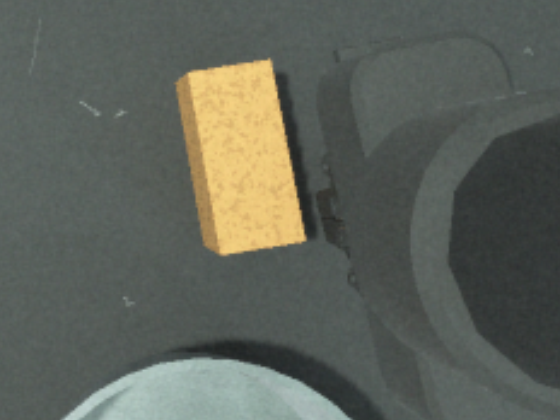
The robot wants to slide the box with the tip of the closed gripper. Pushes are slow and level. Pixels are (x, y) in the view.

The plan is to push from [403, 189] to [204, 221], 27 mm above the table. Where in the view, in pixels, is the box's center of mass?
[235, 156]

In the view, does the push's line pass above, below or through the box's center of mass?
Below it

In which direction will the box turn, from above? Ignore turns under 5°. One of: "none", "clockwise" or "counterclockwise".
clockwise
